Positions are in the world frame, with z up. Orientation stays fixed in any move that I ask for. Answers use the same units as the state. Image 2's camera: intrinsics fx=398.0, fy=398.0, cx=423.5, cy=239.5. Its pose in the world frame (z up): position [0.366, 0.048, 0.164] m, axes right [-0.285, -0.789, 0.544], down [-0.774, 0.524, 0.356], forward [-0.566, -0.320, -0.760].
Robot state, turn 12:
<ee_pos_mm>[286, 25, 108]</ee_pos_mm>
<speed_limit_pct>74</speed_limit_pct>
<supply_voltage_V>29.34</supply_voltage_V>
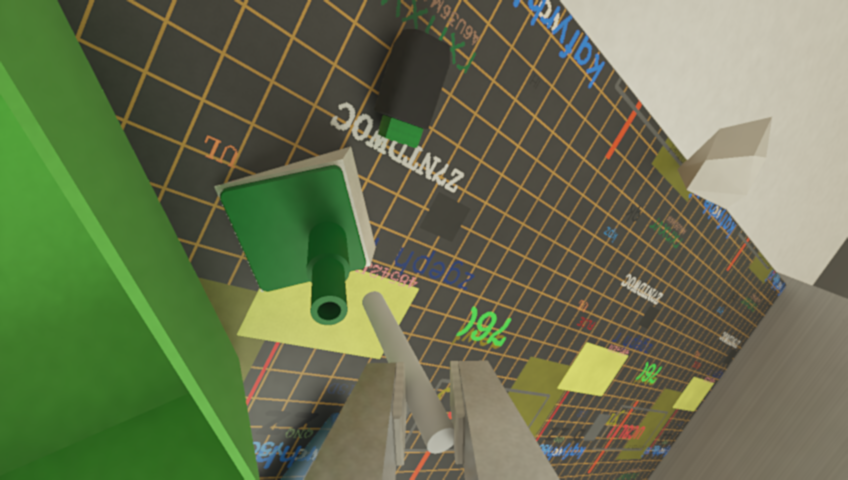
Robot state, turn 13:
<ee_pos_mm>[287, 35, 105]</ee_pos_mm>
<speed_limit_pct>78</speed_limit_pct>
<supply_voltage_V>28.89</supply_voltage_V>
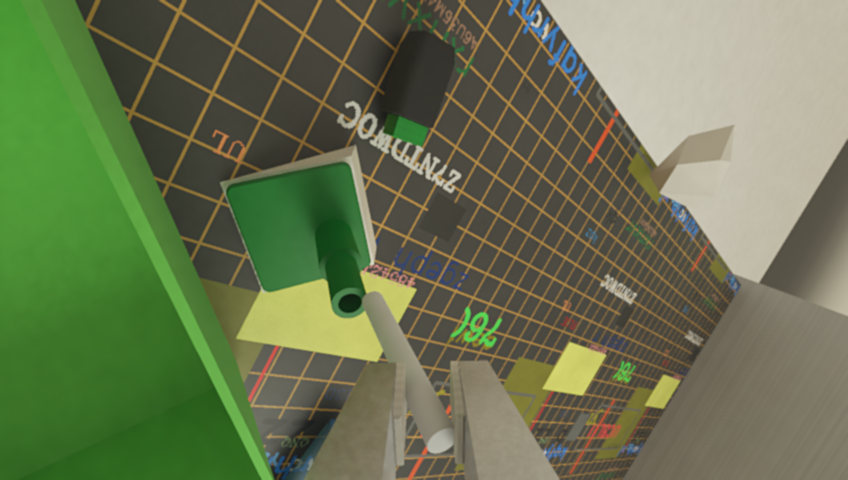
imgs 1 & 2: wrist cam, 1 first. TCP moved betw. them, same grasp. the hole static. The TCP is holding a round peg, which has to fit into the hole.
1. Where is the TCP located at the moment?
[287, 35, 105]
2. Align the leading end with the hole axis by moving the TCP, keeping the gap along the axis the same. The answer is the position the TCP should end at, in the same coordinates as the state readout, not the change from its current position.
[289, 42, 103]
